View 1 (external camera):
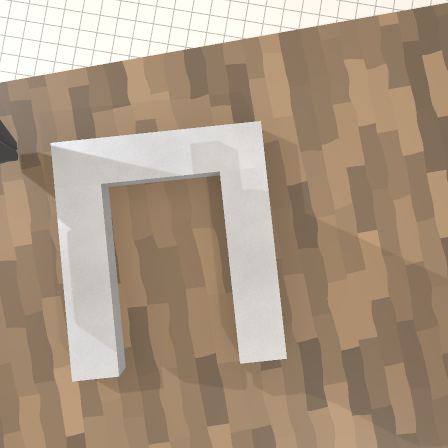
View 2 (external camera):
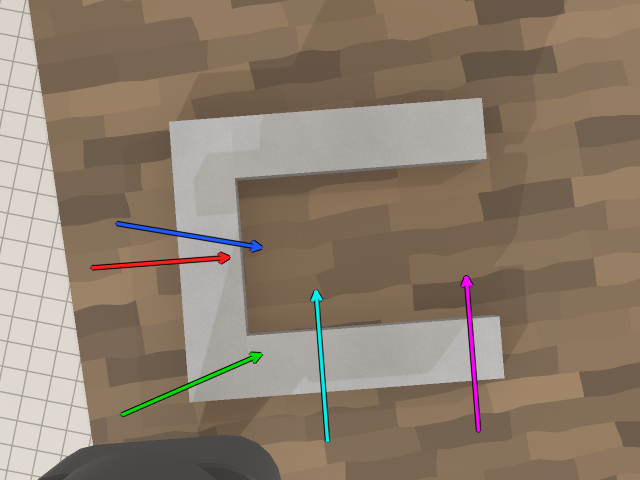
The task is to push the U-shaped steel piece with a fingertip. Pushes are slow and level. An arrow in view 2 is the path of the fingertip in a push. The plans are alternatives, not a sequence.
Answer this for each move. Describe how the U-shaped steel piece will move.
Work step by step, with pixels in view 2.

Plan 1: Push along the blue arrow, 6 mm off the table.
Center of mass: (310, 251)
Path: (117, 223) to (260, 247)
Looking along the push, its line passes 2 mm right of the center of mass.
That leaves almost no lever to turn it.
Answer: It slides along with almost no turn.

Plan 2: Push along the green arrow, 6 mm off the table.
Center of mass: (310, 251)
Path: (122, 414) to (260, 354)
Looking along the push, its line passes 30 mm right of the center of mass.
Pushing on the right turns it counterclockwise.
Answer: It slides, and turns counterclockwise by about 15° (seen from above).

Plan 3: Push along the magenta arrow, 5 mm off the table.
Center of mass: (310, 251)
Path: (478, 430) to (466, 277)
Looking along the push, its line passes 62 mm right of the center of mass.
Pushing on the right turns it counterclockwise.
Answer: It slides, and turns counterclockwise by about 25° (seen from above).
